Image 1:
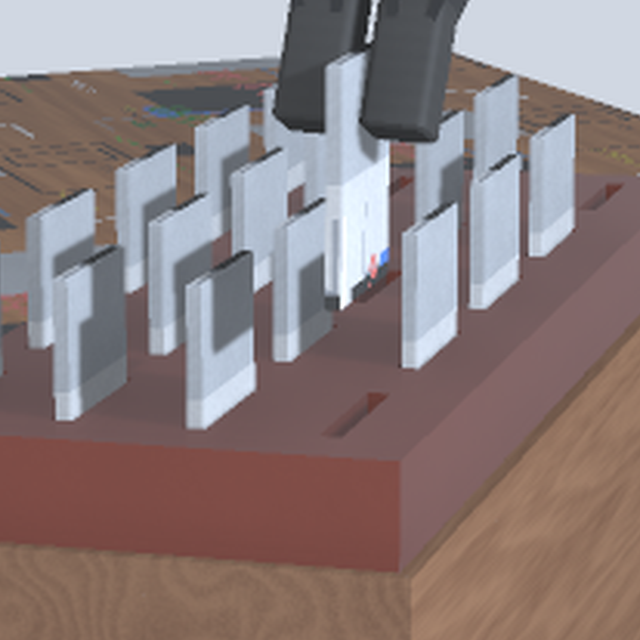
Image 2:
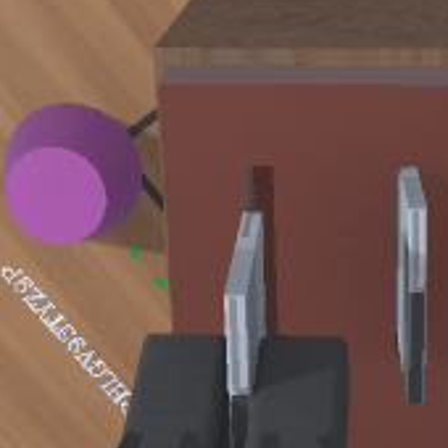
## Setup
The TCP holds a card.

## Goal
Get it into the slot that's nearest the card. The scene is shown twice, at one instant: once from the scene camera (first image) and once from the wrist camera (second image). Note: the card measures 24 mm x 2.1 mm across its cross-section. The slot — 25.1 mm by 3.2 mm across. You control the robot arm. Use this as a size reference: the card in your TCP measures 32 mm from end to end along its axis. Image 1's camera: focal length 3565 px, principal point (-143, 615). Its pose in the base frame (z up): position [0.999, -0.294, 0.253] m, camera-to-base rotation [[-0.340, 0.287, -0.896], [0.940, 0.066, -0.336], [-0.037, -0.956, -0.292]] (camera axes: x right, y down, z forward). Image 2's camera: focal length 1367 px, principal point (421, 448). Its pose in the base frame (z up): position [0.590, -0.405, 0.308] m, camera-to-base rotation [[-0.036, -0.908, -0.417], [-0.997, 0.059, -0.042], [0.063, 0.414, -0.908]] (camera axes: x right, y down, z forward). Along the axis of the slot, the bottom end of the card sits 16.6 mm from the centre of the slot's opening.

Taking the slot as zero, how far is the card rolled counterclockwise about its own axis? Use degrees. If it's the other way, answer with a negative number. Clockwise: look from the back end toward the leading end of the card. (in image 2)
0.0
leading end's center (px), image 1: (357, 292)
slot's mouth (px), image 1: (355, 414)
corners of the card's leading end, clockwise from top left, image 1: (324, 310), (372, 274), (387, 274), (340, 311)
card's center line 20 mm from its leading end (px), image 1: (358, 143)
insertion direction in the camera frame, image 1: [0.04, 0.96, 0.29]
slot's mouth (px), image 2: (263, 262)
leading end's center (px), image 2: (257, 307)
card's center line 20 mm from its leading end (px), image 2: (247, 369)
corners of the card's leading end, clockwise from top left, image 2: (244, 208), (262, 208), (269, 401), (251, 401)
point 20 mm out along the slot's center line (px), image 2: (256, 313)
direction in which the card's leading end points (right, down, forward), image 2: [-0.06, -0.41, 0.91]
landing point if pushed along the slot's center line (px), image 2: (263, 266)
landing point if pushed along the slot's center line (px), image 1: (356, 413)

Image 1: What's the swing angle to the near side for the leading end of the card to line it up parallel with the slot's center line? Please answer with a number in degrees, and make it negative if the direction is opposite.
0.0
